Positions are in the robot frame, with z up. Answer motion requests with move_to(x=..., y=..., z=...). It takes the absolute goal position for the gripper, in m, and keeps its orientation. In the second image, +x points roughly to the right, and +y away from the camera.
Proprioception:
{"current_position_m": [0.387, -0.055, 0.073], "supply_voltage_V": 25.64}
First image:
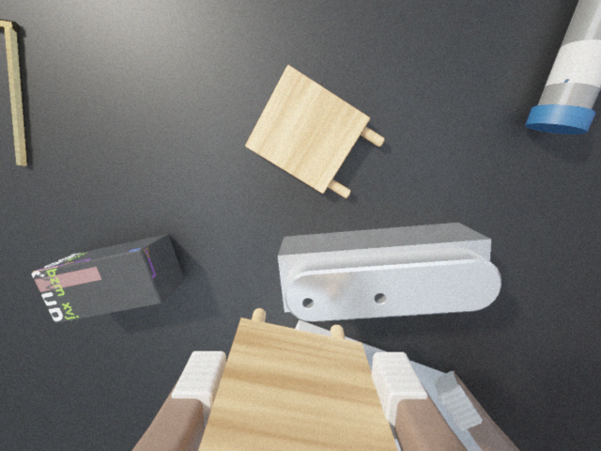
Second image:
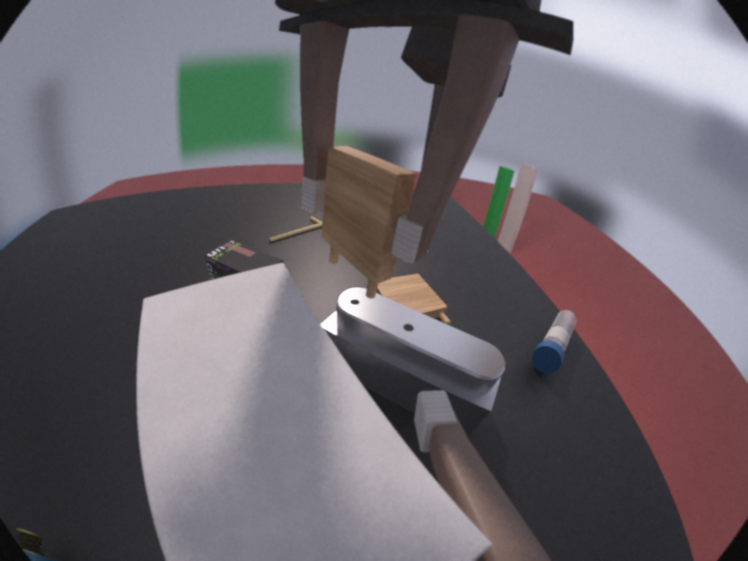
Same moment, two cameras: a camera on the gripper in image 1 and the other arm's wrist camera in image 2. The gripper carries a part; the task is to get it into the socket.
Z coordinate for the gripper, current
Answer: 0.073
